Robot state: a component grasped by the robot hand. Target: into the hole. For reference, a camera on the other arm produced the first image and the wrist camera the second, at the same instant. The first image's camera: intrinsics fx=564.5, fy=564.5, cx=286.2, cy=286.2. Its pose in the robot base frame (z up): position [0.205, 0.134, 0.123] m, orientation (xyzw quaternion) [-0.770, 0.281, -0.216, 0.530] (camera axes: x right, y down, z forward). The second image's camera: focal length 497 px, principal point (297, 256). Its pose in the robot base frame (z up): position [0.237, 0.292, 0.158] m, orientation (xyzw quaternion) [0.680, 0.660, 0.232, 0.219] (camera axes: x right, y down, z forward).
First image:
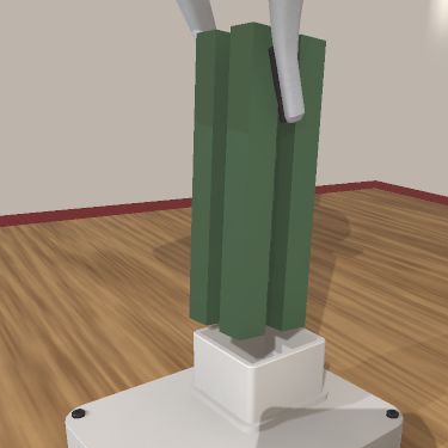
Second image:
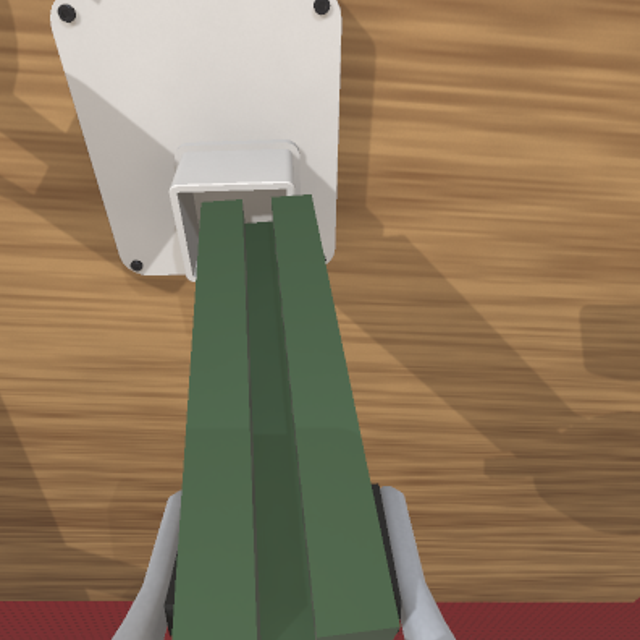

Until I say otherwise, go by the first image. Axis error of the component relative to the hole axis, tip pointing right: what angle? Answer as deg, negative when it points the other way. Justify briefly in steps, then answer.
Tip at (246, 322)
50 mm back along its center line: (253, 182)
If it were straight, that would be at (248, 184)
The difference has a component of 5.1 px right
At about 2.96 px/mm, that's 5.1 / 2.96 = 1.7 mm
Its back end leans asin(1.7 / 50) = 2° that way, so its tip points left
Answer: -2

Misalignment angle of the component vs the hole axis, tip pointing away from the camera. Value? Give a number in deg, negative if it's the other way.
-7

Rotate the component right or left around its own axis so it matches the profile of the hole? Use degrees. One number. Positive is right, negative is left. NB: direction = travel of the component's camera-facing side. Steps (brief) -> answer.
Across its tip, its midline runs from (212, 328) to (277, 316)
Matched to the hole, that would run from (212, 328) to (277, 316)
So it's rolled about 0°
Answer: 0

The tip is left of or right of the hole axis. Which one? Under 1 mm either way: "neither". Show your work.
Tip at (246, 322), hole at (259, 335)
Gap along the axis ≈ 2.8 mm
Pushed straight in, it lands at (246, 329)
Its miss has a component of 12.7 px left
Scale that way ≈ 2.77 px/mm
Offset = 12.7 / 2.77 = 4.6 mm
Answer: Left

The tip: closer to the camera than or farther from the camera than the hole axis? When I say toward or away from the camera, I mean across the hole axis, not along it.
Farther

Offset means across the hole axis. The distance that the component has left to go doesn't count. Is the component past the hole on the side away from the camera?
Yes

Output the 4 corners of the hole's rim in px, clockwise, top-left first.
(199, 332), (265, 312), (319, 339), (252, 364)

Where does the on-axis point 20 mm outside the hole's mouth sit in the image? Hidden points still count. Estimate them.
(260, 282)

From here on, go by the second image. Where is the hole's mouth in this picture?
(237, 235)

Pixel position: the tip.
(260, 239)

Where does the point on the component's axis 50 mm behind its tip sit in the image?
(270, 389)

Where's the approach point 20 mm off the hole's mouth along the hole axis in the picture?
(231, 279)

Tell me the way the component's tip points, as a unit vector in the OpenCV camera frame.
[-0.10, -0.68, 0.73]

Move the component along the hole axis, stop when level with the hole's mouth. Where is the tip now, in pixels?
(260, 234)
